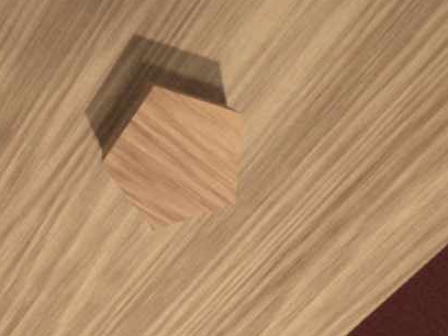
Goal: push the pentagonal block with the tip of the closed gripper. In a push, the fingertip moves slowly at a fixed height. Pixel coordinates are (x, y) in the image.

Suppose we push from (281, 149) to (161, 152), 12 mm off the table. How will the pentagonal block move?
It slides along with almost no turn.
